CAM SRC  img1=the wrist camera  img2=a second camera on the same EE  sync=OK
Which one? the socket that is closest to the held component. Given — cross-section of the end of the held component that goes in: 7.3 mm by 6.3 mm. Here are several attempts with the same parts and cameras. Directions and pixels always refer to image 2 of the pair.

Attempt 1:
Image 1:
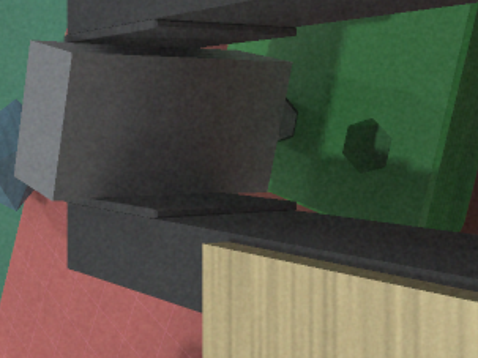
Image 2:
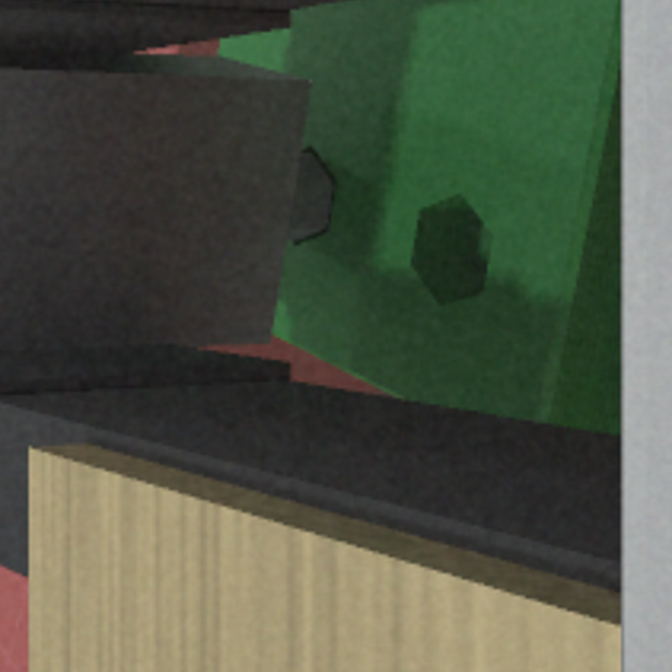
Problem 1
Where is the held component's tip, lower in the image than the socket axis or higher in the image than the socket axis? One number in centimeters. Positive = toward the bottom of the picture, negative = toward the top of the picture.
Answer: 0.01
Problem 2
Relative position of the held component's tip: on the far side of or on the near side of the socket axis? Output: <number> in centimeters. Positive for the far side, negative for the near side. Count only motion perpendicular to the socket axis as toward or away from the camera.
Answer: -0.05
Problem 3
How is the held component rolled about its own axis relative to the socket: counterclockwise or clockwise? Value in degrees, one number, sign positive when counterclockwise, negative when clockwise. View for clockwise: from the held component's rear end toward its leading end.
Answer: 0
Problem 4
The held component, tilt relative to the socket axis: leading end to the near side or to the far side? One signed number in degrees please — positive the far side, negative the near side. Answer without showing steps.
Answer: 0
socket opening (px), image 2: (303,195)
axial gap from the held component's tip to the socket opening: 0.02 cm

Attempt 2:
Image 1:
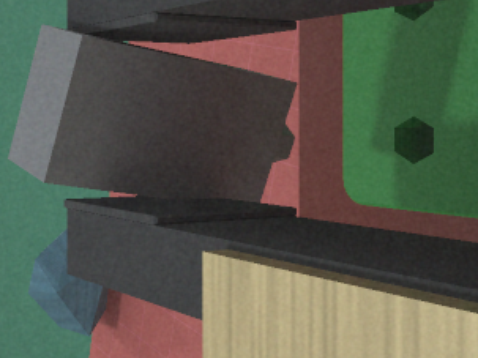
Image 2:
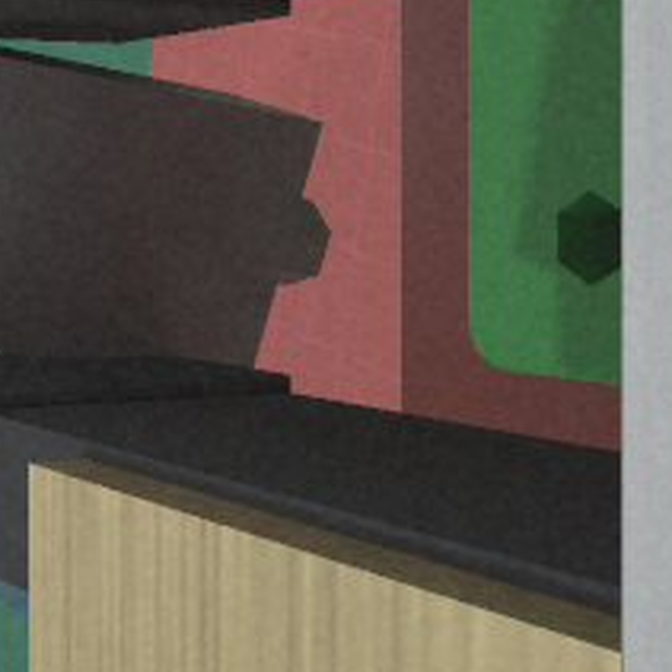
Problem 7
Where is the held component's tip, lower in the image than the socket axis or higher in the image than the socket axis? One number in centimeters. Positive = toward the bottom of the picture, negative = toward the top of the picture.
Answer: 0.01
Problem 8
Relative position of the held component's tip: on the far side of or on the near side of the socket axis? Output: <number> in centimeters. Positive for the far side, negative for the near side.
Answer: 0.22
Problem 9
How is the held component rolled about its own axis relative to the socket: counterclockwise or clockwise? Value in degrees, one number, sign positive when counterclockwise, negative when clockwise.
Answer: -14
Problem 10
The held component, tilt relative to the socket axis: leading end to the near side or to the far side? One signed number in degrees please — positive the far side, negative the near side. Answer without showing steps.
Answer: 1
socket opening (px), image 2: (590,238)
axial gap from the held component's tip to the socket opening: 2.86 cm
